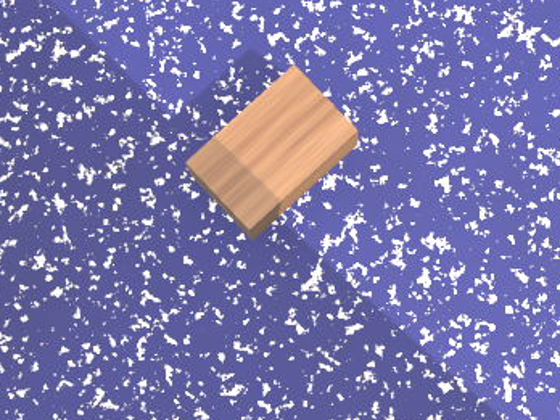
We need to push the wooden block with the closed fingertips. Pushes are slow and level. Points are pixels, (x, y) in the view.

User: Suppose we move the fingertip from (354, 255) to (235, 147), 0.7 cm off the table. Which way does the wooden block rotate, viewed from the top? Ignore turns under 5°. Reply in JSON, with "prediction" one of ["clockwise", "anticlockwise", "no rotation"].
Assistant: {"prediction": "clockwise"}
